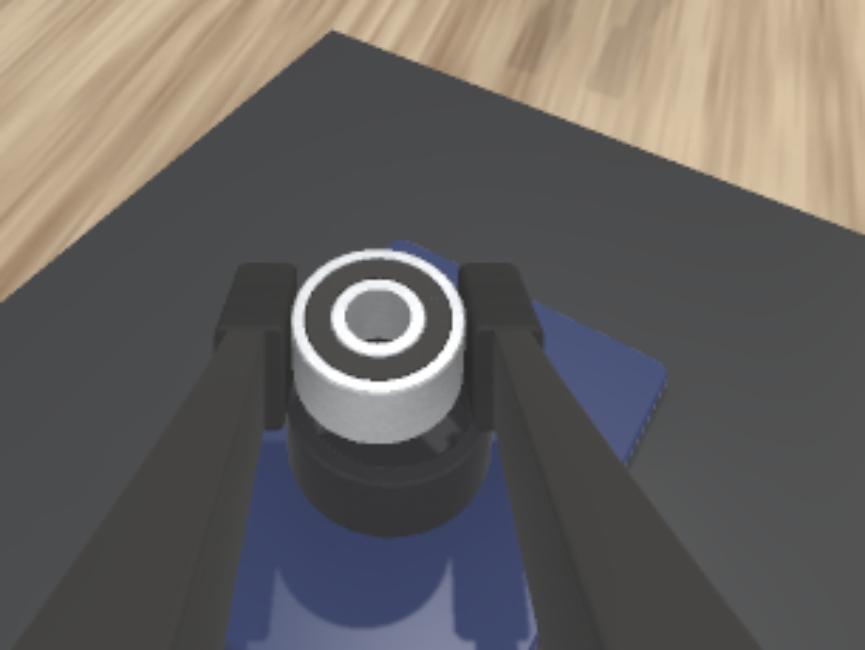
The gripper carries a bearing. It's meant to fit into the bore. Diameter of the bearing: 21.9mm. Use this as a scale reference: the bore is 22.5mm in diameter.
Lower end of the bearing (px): (378, 365)
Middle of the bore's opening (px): (389, 386)
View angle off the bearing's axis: 37°
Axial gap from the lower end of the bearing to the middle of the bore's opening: 0.0061 m
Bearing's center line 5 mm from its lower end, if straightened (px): (378, 338)
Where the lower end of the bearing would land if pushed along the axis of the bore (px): (378, 397)

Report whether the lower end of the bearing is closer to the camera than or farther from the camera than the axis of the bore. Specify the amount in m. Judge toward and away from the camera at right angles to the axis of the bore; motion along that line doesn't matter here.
Closer, 0.0016 m

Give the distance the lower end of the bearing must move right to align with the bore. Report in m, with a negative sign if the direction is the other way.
0.0015

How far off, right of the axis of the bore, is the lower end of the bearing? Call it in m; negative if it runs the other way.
-0.0015
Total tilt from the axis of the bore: 2°
